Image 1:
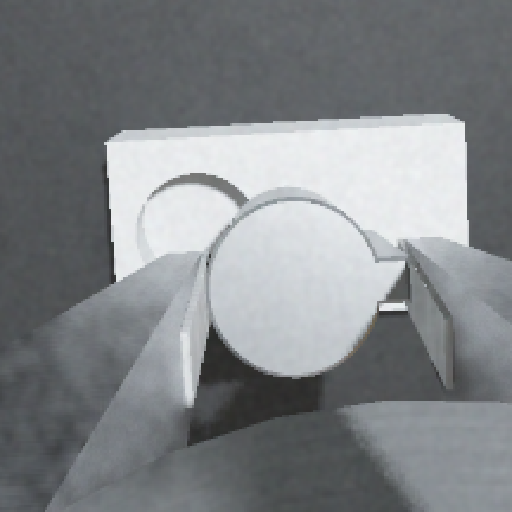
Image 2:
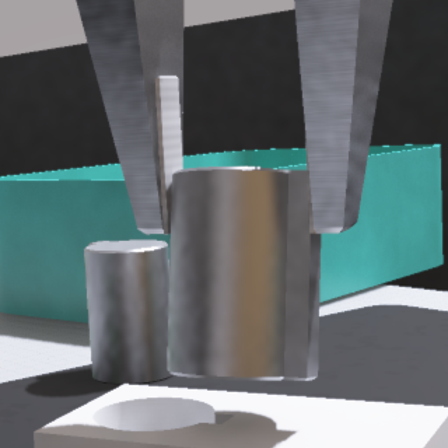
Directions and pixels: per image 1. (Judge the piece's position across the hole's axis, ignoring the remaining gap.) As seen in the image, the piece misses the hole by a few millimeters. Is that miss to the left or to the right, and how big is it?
To the right, 24 mm
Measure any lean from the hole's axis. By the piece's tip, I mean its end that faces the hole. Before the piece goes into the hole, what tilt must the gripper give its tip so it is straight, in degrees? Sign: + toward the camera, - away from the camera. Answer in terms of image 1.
+10°
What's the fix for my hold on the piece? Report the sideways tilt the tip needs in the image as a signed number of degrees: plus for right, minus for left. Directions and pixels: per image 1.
-2°
